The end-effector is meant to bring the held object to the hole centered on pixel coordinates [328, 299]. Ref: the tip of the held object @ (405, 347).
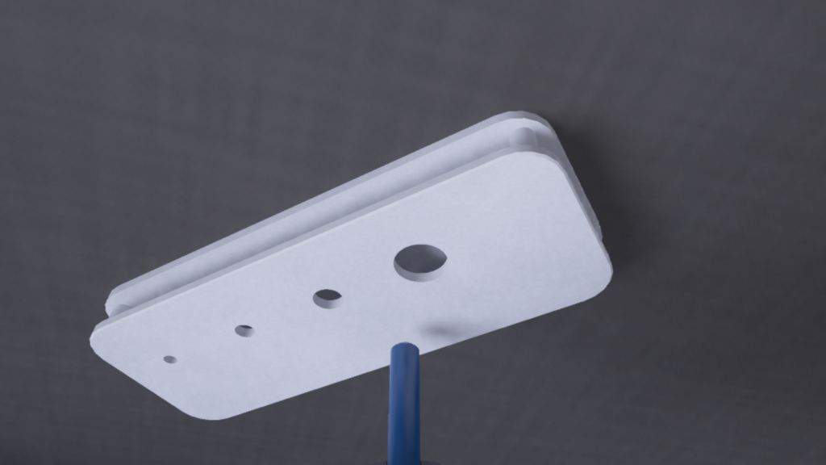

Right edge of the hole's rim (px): (343, 300)
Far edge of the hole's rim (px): (328, 309)
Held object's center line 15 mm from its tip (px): (404, 410)
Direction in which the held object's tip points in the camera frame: [0.00, -0.69, 0.72]
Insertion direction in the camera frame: [0.00, -0.69, 0.72]
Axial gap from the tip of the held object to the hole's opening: 6 mm
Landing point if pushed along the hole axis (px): (405, 325)
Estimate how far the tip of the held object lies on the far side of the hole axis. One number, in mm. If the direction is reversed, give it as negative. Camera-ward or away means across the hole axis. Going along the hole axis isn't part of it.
7
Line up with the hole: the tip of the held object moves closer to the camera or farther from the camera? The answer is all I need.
Closer
